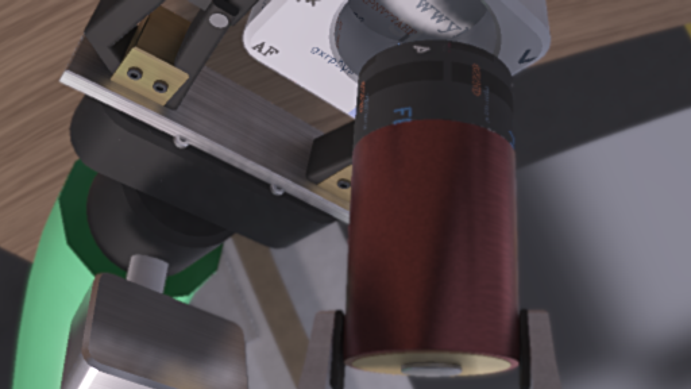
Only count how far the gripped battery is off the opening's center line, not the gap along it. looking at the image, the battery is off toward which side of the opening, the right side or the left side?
the right side
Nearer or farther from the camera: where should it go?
nearer
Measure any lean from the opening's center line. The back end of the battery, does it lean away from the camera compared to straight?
Yes
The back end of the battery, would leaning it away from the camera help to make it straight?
No
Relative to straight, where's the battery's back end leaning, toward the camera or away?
It's leaning away from the camera.
